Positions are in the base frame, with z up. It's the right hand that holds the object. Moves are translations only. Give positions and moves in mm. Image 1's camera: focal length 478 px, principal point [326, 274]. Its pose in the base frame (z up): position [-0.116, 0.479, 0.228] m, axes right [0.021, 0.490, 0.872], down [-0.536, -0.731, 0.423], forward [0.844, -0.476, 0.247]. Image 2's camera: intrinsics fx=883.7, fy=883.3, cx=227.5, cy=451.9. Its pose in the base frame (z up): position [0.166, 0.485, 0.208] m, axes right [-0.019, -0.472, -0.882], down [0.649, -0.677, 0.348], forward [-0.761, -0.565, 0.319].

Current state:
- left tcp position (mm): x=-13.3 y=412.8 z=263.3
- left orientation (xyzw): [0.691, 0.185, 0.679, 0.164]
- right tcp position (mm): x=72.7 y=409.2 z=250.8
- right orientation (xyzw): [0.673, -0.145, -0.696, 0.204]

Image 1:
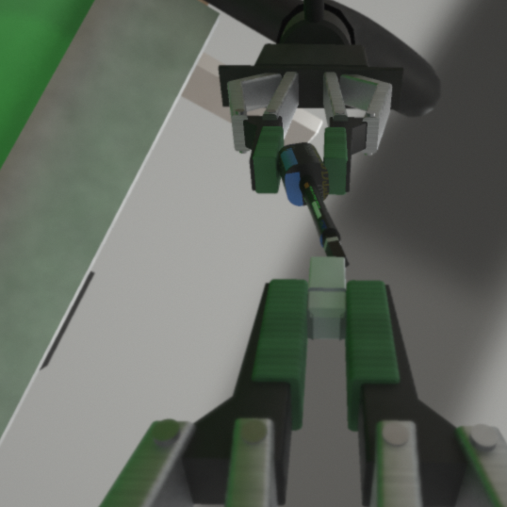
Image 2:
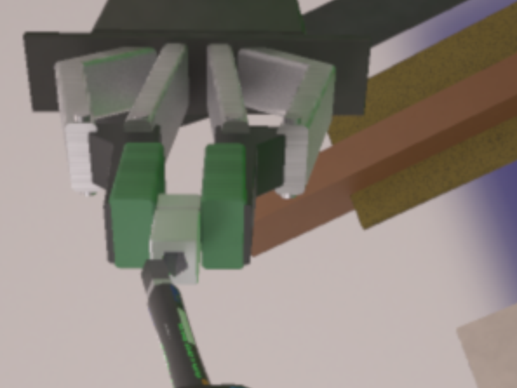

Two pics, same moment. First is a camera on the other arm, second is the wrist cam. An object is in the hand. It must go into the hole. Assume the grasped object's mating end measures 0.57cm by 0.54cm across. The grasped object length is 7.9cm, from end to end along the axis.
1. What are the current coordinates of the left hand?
x=-13.3 y=412.8 z=263.3
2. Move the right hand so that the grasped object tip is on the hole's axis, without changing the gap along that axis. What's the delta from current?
x=0.0 y=-2.1 z=-3.2
